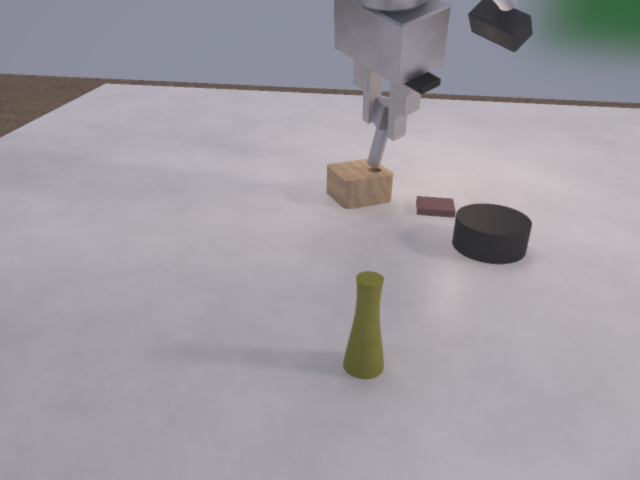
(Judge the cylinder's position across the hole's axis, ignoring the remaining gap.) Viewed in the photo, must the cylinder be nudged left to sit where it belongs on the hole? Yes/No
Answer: No

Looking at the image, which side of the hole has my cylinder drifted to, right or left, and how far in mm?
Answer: Left, 1.4 mm

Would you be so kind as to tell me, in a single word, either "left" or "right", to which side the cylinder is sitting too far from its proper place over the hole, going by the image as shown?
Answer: left

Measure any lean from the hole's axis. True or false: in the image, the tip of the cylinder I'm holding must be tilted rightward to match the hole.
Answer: True

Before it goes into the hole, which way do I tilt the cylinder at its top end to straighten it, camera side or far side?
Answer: Far side

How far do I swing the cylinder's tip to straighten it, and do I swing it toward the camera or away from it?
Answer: 8°, toward the camera

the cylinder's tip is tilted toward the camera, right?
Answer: no
